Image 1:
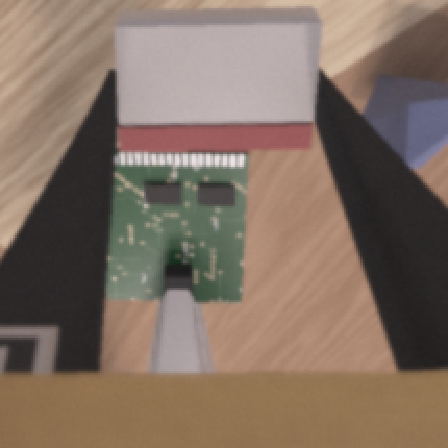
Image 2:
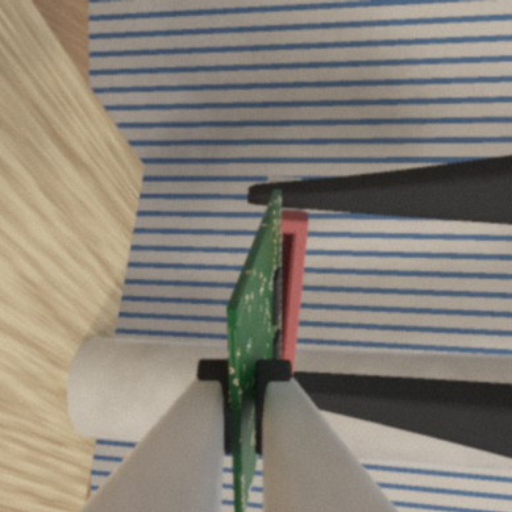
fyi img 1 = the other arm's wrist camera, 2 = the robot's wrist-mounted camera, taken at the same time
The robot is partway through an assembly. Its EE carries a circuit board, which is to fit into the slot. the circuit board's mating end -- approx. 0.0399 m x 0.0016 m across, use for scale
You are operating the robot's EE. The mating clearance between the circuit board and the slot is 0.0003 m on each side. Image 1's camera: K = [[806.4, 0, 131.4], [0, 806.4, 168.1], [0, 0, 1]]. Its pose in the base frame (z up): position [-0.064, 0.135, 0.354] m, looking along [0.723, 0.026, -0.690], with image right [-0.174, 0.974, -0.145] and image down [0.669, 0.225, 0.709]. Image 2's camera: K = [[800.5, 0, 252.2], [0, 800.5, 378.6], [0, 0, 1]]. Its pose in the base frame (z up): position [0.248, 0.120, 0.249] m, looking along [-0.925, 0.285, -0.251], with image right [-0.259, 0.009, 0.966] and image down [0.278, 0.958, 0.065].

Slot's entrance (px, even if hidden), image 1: [213, 143]
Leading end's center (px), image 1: [169, 150]
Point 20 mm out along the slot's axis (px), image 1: [212, 209]
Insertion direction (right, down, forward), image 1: [-0.03, -0.85, -0.52]
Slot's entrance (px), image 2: [280, 319]
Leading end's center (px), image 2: [277, 278]
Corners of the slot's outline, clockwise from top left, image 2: [282, 234], [293, 234], [278, 395], [269, 394]
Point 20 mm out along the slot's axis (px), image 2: [282, 361]
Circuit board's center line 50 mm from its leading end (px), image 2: [241, 400]
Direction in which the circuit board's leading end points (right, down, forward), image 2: [0.15, -0.51, 0.85]
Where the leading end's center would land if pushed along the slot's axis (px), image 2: [277, 274]
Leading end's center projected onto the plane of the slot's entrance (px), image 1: [169, 141]

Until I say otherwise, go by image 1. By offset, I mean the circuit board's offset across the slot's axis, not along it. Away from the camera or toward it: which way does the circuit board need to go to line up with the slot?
toward

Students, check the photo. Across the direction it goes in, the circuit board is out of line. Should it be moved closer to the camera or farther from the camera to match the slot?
Closer

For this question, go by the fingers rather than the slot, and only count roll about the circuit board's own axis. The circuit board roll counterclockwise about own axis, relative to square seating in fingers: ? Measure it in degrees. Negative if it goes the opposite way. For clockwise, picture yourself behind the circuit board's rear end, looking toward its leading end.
1

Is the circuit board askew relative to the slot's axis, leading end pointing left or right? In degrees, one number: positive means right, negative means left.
-1

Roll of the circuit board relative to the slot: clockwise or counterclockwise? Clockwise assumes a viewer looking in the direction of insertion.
Counterclockwise

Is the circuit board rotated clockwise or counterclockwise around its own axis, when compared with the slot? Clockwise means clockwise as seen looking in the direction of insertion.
Counterclockwise

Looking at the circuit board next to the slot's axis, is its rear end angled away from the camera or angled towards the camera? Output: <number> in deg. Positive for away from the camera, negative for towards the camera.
8

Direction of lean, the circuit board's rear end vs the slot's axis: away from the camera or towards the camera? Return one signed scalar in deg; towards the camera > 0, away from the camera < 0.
-8

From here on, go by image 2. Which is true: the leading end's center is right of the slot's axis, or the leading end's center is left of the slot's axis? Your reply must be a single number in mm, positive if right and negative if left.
-0.1
